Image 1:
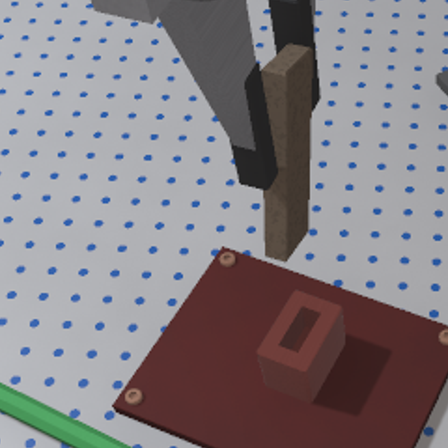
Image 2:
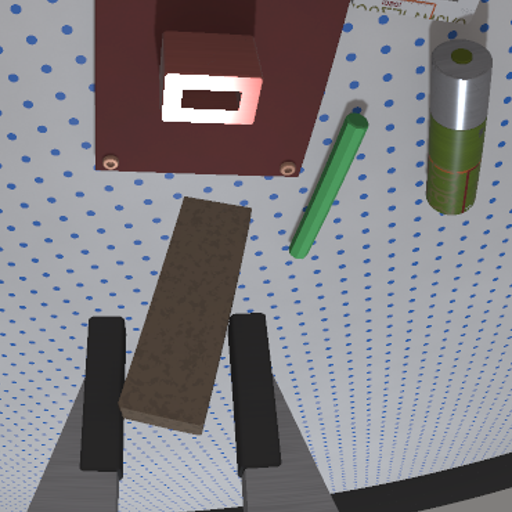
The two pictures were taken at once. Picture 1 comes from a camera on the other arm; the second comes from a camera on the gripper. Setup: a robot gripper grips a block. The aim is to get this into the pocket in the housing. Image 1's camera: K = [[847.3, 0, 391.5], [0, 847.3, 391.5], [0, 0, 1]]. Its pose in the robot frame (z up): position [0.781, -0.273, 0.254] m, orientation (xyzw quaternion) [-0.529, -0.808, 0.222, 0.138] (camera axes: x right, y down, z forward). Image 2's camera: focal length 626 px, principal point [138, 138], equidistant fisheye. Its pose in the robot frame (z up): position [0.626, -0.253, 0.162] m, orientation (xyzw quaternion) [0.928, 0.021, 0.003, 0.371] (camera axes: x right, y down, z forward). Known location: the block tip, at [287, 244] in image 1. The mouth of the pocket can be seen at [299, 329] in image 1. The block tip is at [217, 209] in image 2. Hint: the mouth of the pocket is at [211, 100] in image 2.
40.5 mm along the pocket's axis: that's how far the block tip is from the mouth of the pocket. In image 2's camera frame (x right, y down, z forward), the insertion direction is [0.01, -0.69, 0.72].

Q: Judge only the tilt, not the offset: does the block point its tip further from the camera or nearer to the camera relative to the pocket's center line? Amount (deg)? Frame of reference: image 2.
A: 3° further
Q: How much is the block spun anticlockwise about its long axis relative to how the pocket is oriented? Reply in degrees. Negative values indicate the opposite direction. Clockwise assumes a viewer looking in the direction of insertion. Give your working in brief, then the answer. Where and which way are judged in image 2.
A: Across its tip, its midline runs from [186, 204] to [249, 215]
Matched to the pocket, that would run from [186, 202] to [248, 216]
So it's rolled about 5° anticlockwise
So: +5
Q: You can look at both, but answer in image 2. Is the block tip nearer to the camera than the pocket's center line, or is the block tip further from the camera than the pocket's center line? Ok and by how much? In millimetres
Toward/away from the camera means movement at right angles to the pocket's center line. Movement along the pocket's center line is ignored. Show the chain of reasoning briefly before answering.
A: Image 2: tip at [217, 209], pocket at [211, 100]
Image 1: tip at [287, 244], pocket at [299, 329]
Let g be the gap along the axis, d the offset away from image 2's camera, and s the offset to the right in image 2
s ≈ -1.4 mm
In image 2 it looks 26.0 mm out along the axis: 0.65 g + 0.76 d = 26.0
In image 1 it looks 0.8 mm across the axis (right is positive): -0.91 d - 0.4 s = 0.8
Solving: g = 40.3 mm, d = -0.3 mm
So: 0.3 mm nearer
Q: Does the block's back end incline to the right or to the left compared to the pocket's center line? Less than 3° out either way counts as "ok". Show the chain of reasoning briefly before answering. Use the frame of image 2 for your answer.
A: Tip at [217, 209]
50 mm back along its center line: [166, 399]
If it were straight, that would be at [234, 406]
The difference has a component of 66.8 px to the left
At about 5.22 px/mm, that's 66.8 / 5.22 = 12.8 mm
Its back end leans asin(12.8 / 50) = 15° that way, so its tip points to the right
So: Left
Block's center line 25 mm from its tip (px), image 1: [287, 167]
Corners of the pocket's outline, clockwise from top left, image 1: [301, 306], [321, 313], [297, 352], [278, 345]
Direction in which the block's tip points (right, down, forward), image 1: [-0.09, 0.70, 0.71]
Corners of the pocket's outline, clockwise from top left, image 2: [182, 89], [242, 91], [238, 110], [180, 108]
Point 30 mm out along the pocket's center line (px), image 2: [219, 177]
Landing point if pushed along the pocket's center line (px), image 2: [206, 100]
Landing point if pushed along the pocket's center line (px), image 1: [301, 325]
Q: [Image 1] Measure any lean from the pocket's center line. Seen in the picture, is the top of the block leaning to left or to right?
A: right
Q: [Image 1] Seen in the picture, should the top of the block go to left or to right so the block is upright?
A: left
